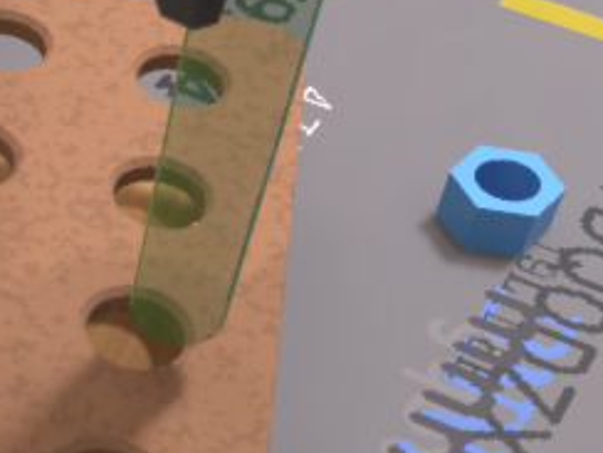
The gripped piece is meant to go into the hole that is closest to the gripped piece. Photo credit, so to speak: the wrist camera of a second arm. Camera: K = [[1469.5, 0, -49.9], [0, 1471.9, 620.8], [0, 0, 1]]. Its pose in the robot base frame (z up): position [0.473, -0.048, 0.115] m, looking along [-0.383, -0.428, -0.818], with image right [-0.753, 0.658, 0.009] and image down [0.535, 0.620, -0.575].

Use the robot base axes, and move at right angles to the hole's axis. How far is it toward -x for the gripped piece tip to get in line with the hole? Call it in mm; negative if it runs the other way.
0.1
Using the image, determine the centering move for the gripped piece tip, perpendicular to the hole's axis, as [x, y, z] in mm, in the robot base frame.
[-0.1, -6.2, 0.4]
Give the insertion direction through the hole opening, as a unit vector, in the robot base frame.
[0.05, -0.07, -1.00]
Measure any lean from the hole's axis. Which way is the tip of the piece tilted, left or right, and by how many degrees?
Right, 2 degrees
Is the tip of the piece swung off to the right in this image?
Yes.
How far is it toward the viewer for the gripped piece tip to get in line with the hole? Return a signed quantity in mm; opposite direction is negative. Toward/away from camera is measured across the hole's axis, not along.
-3.5
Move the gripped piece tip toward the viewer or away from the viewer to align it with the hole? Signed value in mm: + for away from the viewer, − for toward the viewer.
3.5
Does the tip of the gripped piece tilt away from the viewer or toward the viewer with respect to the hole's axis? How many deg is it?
Away, 9 degrees
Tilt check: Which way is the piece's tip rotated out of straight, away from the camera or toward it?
The tip is rotated 9° away from the camera.
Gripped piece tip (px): [177, 309]
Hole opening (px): [137, 326]
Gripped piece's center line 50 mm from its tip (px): [246, 41]
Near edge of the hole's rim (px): [126, 361]
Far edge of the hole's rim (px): [147, 293]
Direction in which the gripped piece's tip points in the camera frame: [-0.02, 0.44, 0.90]
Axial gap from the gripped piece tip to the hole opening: 8.6 mm
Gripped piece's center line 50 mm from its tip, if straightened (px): [270, 4]
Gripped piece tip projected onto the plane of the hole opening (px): [165, 351]
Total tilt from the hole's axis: 9 degrees
